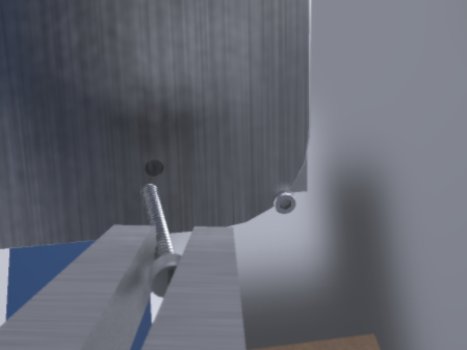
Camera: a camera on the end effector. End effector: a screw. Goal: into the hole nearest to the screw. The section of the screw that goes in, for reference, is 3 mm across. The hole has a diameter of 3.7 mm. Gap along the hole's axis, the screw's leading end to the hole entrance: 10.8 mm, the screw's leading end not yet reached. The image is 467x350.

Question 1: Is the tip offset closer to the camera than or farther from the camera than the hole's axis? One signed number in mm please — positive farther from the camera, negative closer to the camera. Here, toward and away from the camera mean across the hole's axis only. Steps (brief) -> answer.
Tip at (149, 190), hole at (154, 168)
Gap along the axis ≈ 10.8 mm
Pushed straight in, it lands at (154, 163)
Its miss has a component of 4.9 px closer to the camera
Scale that way ≈ 4.65 px/mm
Offset = 4.9 / 4.65 = 1.1 mm
Answer: -1.1
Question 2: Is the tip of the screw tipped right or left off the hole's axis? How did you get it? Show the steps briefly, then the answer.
Tip at (149, 190)
20 mm back along its center line: (165, 258)
If it were straight, that would be at (136, 260)
The difference has a component of 27.9 px right
At about 6.89 px/mm, that's 27.9 / 6.89 = 4.0 mm
Its rear end leans asin(4.0 / 20) = 12° that way, so its tip points left
Answer: left
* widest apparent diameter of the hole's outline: 19 px
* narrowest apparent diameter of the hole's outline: 17 px
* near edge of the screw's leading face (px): (150, 183)
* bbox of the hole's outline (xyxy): [144, 159, 163, 176]
